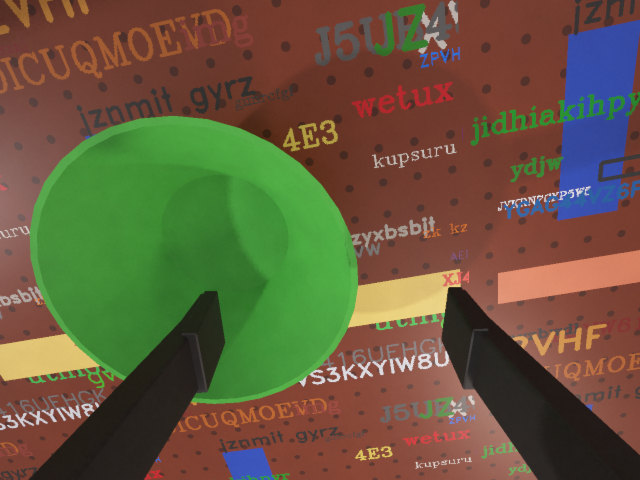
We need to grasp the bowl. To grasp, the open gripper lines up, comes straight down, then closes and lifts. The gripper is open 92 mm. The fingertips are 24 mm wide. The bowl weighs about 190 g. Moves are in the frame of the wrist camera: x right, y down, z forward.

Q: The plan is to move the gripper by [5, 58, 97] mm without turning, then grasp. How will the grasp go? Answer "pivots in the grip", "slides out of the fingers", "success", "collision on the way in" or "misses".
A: collision on the way in

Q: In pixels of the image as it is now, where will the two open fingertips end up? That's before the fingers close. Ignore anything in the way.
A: [266, 375] and [404, 373]

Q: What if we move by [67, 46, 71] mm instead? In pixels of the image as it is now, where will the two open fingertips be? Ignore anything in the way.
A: [363, 369] and [516, 367]

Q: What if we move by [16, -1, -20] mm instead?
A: [252, 325] and [507, 321]

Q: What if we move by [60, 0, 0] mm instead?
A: [366, 317] and [589, 314]

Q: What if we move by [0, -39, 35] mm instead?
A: [239, 227] and [421, 224]

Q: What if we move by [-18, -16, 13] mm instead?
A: [189, 275] and [394, 271]

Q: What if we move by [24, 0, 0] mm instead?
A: [279, 317] and [502, 314]

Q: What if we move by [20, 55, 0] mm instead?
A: [270, 449] and [493, 447]

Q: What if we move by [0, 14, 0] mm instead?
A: [221, 351] and [444, 348]
